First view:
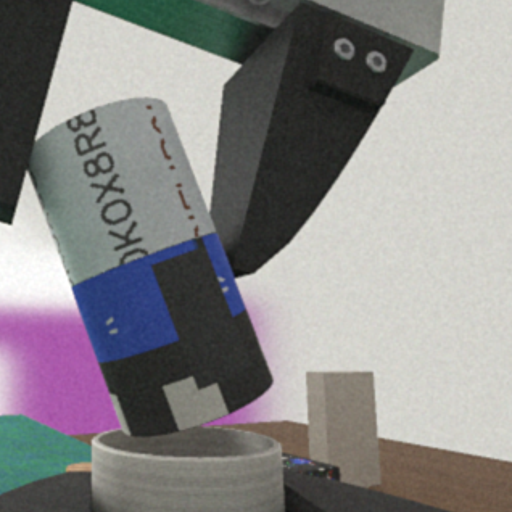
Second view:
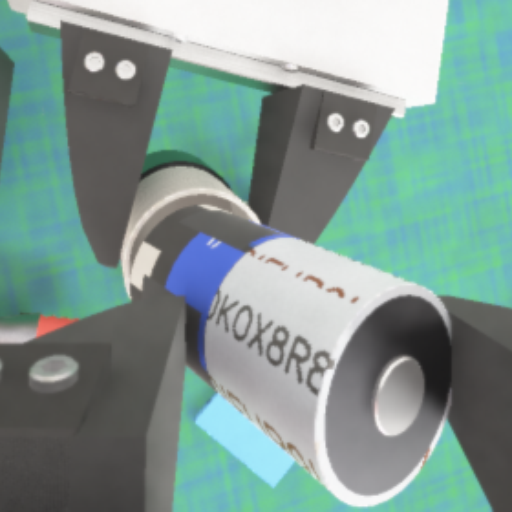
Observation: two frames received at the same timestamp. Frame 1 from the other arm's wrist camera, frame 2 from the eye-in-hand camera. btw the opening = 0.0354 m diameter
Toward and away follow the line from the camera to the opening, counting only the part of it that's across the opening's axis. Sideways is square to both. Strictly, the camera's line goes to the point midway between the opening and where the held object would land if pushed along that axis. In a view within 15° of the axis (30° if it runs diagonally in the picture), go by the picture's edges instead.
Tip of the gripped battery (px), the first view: (196, 403)
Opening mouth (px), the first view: (183, 439)
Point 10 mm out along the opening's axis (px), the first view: (182, 389)
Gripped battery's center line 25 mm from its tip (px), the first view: (154, 291)
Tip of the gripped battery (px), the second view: (191, 272)
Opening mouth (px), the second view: (198, 262)
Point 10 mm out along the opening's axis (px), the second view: (206, 276)
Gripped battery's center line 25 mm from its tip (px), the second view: (253, 309)
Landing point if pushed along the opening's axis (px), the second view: (186, 262)
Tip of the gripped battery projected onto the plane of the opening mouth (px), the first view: (197, 438)
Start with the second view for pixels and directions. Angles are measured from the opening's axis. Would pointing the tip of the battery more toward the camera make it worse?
Yes
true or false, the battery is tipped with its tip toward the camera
true
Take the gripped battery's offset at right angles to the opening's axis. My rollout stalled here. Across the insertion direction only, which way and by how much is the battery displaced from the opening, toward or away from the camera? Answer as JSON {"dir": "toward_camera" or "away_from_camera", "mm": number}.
{"dir": "toward_camera", "mm": 1.6}
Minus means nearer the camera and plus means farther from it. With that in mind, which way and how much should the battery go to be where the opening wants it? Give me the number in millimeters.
+1.6 mm
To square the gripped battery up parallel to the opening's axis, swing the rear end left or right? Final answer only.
Left
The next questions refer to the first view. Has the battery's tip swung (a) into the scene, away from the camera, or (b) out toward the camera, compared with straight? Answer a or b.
a
